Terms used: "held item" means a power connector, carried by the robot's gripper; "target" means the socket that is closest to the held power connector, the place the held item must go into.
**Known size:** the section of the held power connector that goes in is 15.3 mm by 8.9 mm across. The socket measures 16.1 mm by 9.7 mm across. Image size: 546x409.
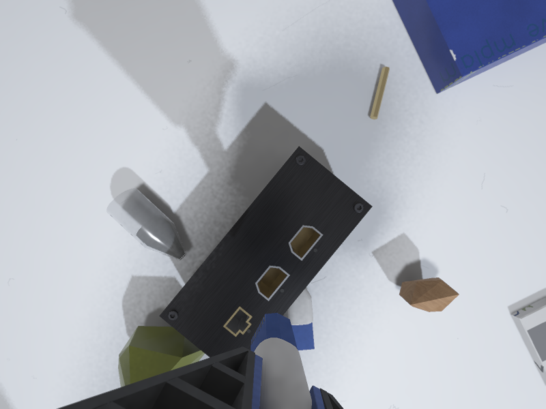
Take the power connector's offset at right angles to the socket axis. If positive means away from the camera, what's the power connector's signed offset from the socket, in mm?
+5.6 mm

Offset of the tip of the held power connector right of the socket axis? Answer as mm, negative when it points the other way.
-0.1

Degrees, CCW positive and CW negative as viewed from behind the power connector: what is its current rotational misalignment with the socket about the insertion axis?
11°

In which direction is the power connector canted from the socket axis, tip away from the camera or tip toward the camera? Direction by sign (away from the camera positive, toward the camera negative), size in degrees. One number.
-3

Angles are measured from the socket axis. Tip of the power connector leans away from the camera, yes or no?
No

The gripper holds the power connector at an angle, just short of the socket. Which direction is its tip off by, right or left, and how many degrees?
Left, 4 degrees

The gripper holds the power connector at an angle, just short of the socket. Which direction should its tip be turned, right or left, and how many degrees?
Right, 4 degrees

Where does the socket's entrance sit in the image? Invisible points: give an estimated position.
(270, 281)

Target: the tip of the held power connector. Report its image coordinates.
(269, 331)

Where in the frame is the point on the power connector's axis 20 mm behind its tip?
(272, 371)

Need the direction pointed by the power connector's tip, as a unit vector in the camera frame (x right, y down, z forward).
[-0.06, -0.05, 1.00]

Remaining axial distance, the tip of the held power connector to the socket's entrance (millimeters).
41.4 mm

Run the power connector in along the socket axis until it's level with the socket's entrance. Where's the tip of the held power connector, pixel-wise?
(270, 291)

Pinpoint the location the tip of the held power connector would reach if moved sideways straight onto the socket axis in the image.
(269, 316)

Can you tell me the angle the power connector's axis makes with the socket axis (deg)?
5
